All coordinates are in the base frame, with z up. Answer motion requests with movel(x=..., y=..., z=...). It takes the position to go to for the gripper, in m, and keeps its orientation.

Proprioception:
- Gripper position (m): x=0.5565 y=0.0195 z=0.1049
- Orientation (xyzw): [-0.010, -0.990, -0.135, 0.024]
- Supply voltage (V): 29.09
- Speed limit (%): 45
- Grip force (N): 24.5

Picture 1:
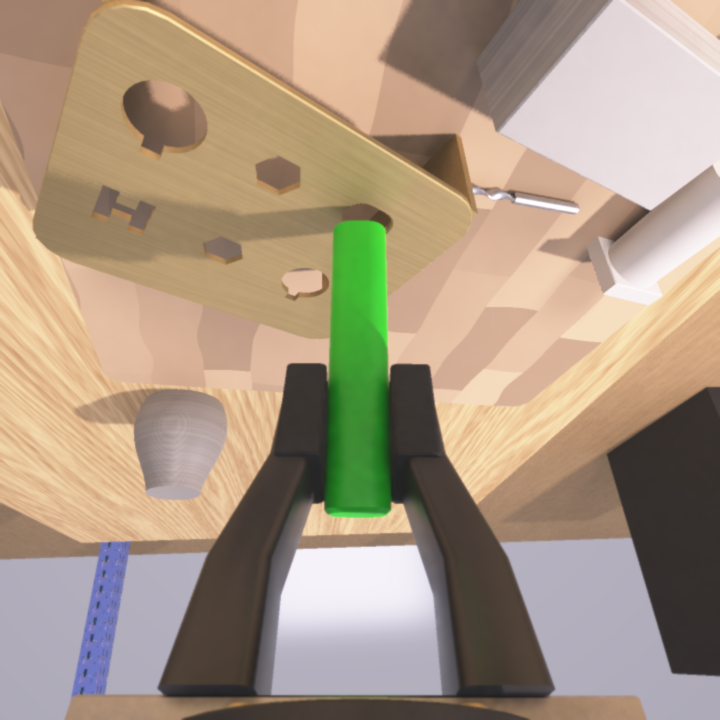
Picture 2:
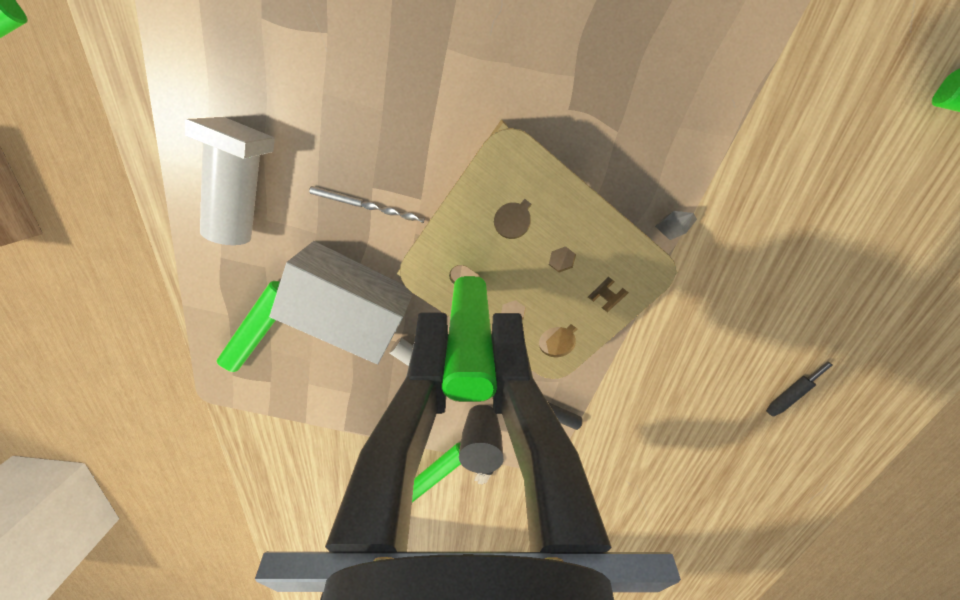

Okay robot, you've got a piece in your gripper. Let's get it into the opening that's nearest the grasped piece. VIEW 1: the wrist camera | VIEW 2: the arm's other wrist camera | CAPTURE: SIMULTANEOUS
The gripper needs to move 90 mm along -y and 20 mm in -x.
movel(x=0.5365, y=-0.0705, z=0.1049)
